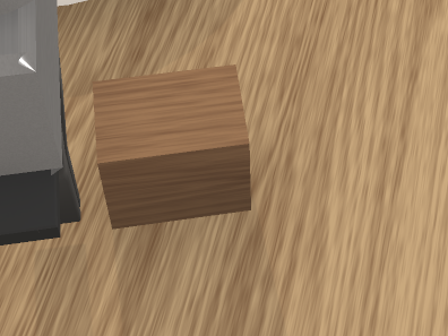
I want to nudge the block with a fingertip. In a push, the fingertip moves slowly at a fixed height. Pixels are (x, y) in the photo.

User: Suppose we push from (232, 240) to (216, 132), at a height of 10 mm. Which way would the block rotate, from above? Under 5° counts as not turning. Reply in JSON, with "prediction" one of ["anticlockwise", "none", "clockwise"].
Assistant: {"prediction": "anticlockwise"}
